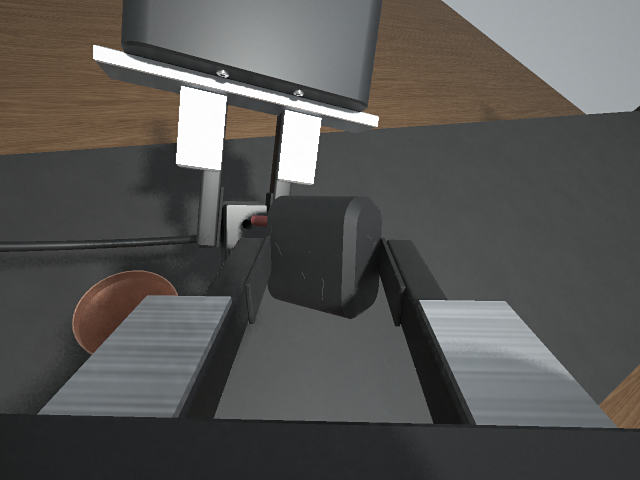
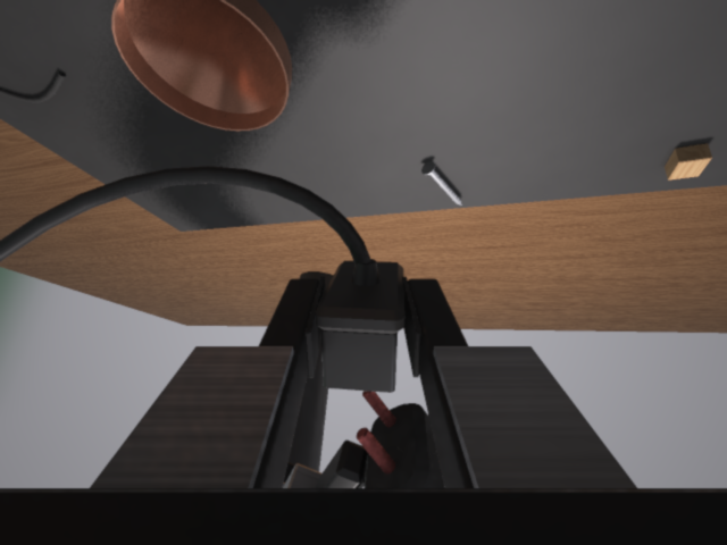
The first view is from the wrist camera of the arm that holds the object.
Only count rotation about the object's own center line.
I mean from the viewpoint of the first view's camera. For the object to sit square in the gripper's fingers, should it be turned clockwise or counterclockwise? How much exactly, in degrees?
counterclockwise, 1°

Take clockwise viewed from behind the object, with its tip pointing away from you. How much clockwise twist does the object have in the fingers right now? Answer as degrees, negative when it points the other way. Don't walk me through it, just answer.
1
